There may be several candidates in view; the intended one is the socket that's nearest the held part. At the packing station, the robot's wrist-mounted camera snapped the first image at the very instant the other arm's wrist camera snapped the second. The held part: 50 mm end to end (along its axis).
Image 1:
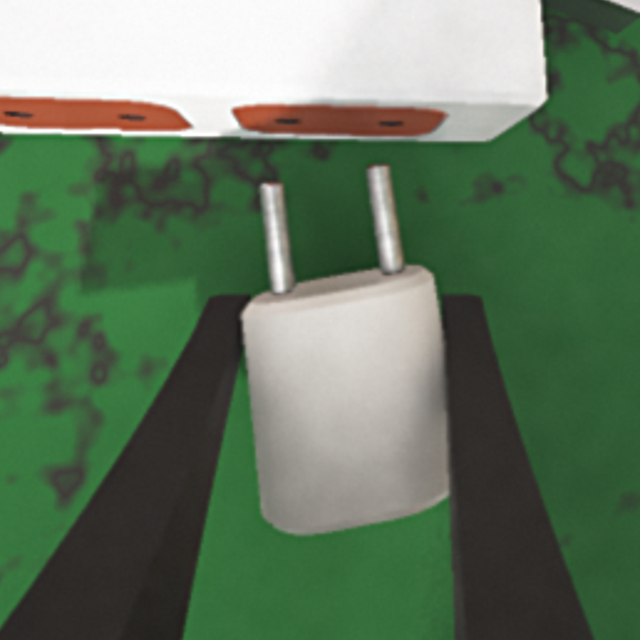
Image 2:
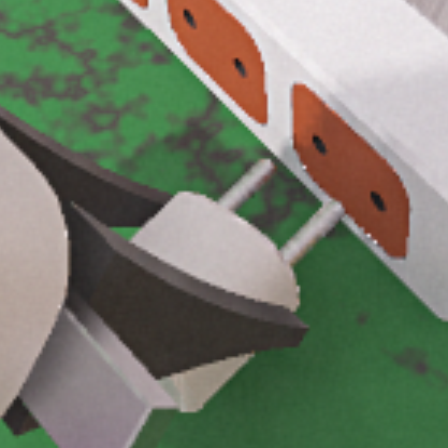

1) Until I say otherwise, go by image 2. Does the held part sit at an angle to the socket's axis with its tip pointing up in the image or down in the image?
Up

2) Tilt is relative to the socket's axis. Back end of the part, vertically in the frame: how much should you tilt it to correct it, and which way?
11°, up

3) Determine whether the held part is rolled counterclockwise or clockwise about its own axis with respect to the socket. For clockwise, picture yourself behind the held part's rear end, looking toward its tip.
Counterclockwise

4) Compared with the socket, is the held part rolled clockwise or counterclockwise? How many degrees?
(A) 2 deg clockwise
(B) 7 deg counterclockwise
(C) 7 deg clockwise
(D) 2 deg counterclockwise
B

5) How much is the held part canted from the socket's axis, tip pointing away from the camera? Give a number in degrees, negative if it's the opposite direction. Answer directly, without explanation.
+2

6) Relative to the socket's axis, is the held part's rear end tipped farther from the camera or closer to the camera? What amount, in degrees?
2 deg closer
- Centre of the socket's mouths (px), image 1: x=340, y=122
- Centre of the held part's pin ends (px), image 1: x=324, y=174
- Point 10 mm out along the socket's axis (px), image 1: x=338, y=177
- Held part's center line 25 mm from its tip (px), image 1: x=344, y=323
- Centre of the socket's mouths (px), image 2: x=348, y=172
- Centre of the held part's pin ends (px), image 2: x=303, y=185
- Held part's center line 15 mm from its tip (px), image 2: x=254, y=234
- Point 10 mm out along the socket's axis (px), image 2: x=310, y=197
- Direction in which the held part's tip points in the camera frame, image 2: [0.66, -0.67, 0.35]
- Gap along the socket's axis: 9.6 mm
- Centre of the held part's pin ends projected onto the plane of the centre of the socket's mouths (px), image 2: x=340, y=161
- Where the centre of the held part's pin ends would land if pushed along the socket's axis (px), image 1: x=326, y=120
